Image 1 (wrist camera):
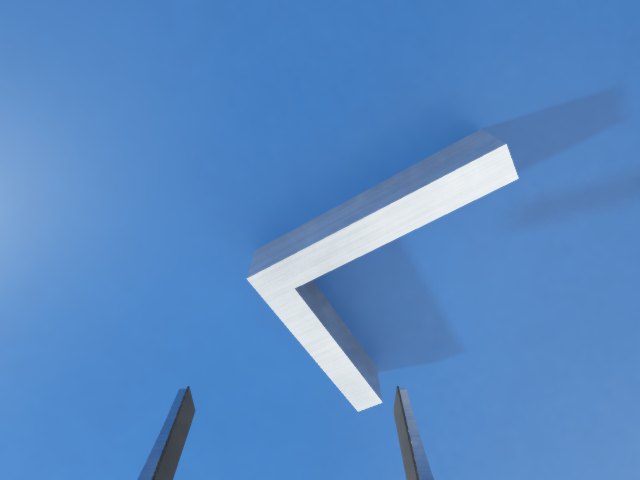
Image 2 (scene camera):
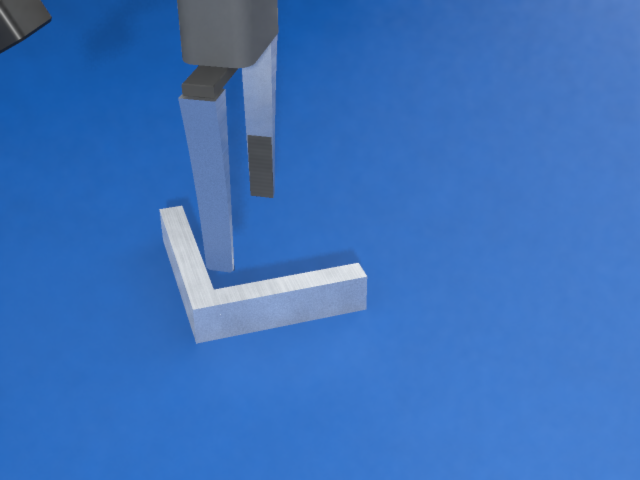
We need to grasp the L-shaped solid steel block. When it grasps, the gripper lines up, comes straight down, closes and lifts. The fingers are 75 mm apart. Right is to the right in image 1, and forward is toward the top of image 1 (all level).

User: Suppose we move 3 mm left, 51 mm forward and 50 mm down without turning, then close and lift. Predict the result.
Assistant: A finger hits the L-shaped solid steel block on the way in.

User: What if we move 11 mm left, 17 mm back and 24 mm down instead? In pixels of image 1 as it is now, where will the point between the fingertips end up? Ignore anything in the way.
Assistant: (274, 376)

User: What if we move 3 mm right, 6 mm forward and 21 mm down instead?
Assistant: (303, 343)
